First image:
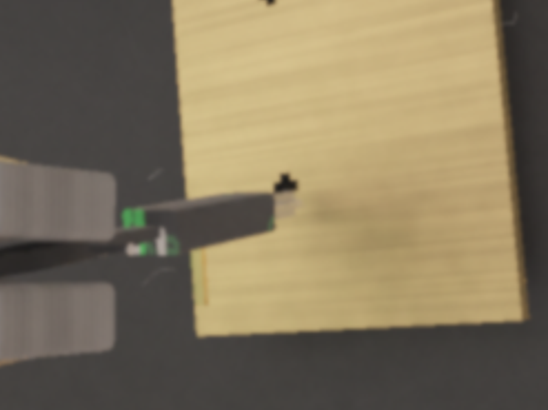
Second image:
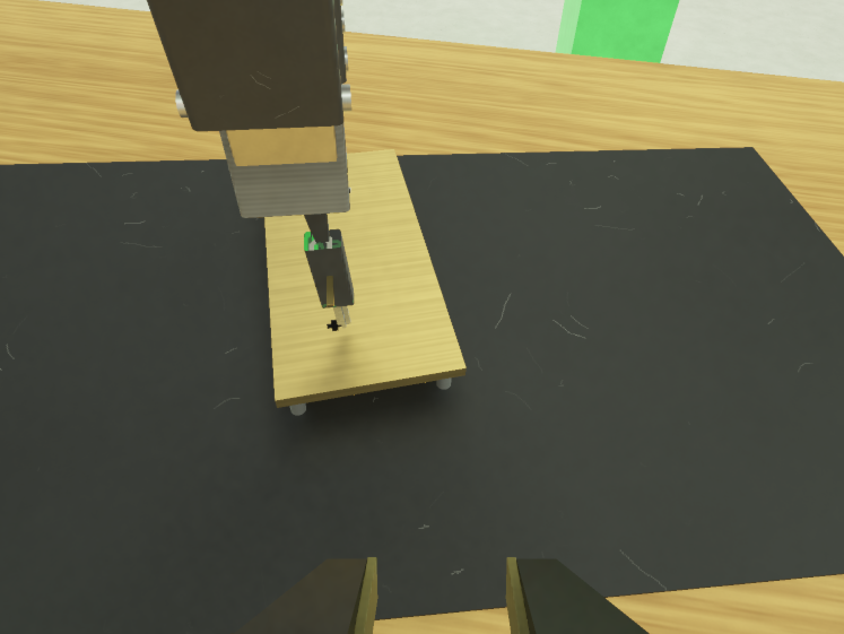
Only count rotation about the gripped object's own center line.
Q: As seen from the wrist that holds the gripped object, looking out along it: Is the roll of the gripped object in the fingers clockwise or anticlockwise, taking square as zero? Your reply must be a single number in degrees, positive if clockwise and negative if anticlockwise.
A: 2
